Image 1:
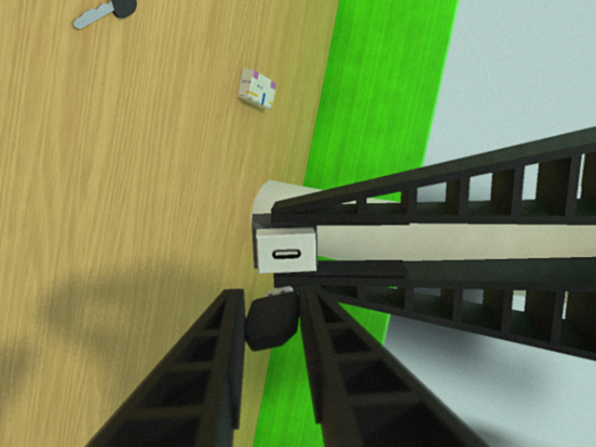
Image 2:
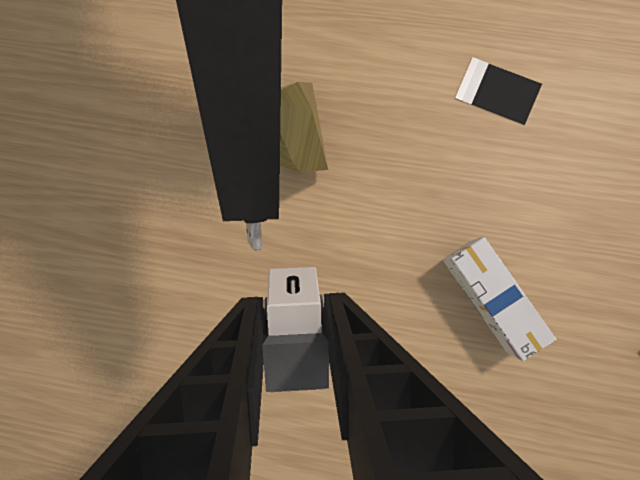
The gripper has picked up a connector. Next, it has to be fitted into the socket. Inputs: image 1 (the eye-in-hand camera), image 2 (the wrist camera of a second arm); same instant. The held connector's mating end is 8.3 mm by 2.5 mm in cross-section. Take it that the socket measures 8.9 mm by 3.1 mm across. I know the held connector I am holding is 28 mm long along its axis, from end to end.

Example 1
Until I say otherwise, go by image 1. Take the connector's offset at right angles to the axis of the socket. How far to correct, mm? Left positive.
-3.4 mm

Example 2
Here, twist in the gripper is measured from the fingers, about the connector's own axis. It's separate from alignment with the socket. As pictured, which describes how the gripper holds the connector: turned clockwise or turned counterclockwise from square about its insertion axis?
It's held turned counterclockwise from square.

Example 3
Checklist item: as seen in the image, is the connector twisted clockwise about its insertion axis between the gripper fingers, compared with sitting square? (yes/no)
No

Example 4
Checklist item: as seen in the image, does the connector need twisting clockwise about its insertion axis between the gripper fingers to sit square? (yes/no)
Yes

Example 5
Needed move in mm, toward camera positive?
8.1 mm

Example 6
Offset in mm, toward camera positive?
-8.1 mm

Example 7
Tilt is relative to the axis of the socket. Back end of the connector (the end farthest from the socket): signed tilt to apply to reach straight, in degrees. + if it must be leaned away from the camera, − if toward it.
-1.7°

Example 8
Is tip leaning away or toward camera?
toward

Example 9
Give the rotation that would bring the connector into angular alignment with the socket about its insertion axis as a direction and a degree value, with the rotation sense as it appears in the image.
clockwise 13.8 deg

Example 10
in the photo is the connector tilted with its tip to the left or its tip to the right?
right

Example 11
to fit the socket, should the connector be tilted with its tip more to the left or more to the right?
left

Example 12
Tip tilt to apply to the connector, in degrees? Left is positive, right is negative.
+8.0°
